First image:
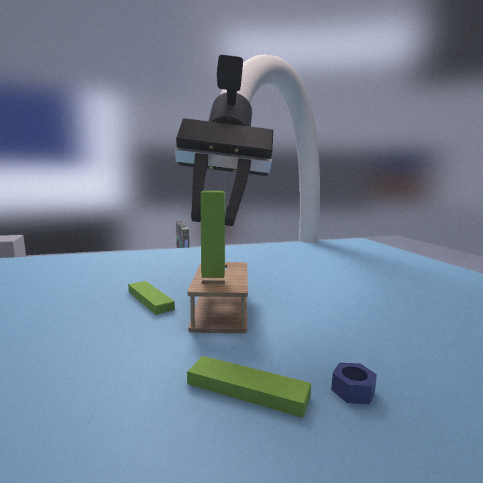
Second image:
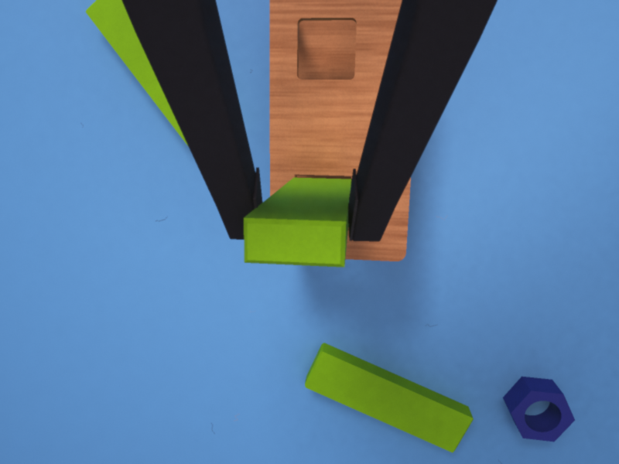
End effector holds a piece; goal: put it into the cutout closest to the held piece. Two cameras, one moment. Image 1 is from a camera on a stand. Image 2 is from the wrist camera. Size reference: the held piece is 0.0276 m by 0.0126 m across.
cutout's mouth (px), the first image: [213, 282]
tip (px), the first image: [213, 276]
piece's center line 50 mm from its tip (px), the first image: [213, 236]
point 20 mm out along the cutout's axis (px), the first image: [213, 266]
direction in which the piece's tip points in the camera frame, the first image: [-0.01, 0.98, 0.21]
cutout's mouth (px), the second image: [323, 189]
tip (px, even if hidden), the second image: [322, 191]
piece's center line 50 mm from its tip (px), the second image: [312, 209]
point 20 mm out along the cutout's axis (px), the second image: [319, 194]
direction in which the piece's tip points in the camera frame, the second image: [0.11, -0.21, 0.97]
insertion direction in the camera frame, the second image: [0.10, -0.21, 0.97]
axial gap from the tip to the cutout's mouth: 7.2 mm
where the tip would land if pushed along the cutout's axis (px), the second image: [323, 189]
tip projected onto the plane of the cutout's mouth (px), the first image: [213, 282]
